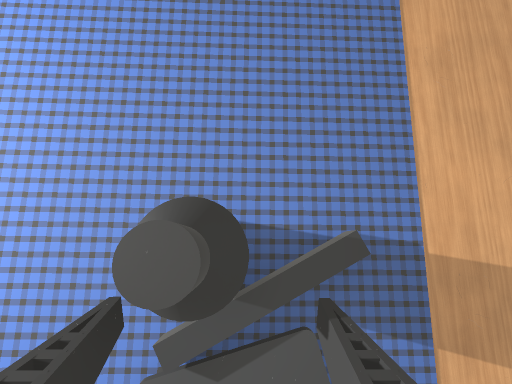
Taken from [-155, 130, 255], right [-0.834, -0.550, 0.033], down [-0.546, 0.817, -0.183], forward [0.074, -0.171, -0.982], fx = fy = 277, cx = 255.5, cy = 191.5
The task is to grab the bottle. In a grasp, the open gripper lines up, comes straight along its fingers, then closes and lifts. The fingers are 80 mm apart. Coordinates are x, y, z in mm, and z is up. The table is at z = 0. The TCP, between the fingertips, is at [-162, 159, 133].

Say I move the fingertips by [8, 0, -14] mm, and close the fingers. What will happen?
It slips out of the fingers as they lift.
